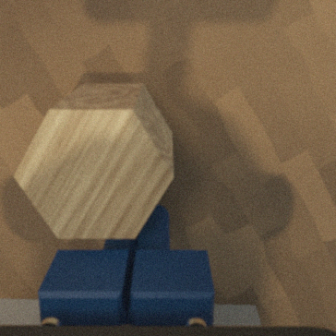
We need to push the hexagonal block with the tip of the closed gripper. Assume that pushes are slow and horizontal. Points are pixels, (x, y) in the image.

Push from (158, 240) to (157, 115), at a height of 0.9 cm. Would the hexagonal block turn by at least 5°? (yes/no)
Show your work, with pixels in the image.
In the image, it goes mostly up.
The center of mass is at (106, 150). Projected to the push's height, it's at (110, 140).
The push's line passes right of the center of mass.
Pushing up, right of the center of mass, turns it counterclockwise.
Answer: yes
